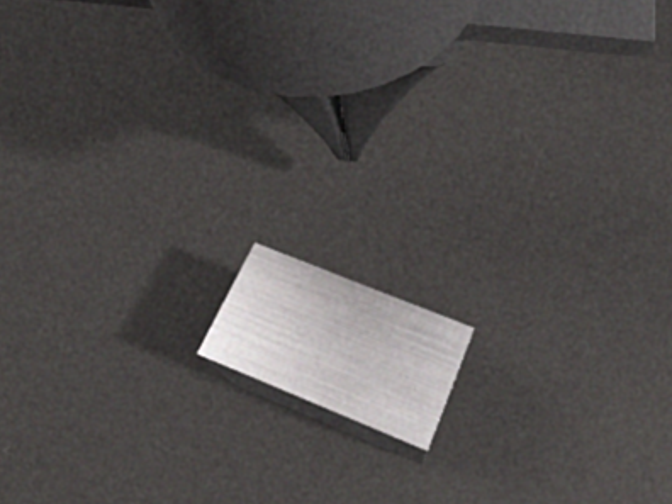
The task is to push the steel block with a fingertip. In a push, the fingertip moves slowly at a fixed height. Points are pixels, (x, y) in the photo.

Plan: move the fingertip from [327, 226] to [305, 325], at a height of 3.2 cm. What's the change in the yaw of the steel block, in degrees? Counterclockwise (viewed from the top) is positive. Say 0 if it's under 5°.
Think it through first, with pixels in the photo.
In the photo, it goes mostly down.
The center of mass is at [343, 359]. Projected to the push's height, it's at [340, 352].
The push's line passes left of the center of mass.
Pushing down, left of the center of mass, turns it counterclockwise.
Answer: 22
